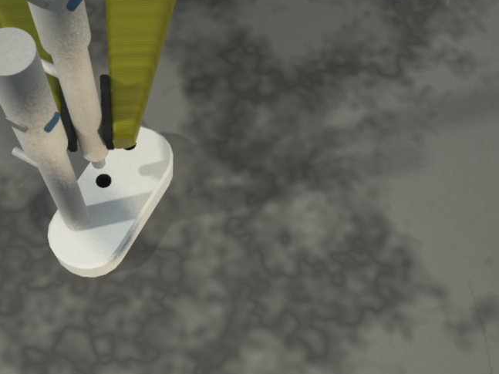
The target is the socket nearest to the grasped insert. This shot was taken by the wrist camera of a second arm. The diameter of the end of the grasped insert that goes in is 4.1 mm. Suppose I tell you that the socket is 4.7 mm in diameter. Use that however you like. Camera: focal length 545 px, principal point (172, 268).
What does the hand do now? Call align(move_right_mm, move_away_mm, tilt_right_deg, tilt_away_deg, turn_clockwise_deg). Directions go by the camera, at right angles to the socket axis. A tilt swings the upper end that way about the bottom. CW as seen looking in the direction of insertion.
align(0.1, -0.1, 0, 0, 0)
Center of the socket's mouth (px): (103, 180)
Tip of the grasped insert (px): (98, 163)
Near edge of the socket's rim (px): (105, 187)
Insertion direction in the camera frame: [0.00, 0.31, 0.95]
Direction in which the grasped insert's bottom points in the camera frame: [0.00, 0.31, 0.95]
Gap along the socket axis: 11 mm
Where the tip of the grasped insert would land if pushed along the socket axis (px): (103, 180)
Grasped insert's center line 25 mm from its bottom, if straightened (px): (86, 115)
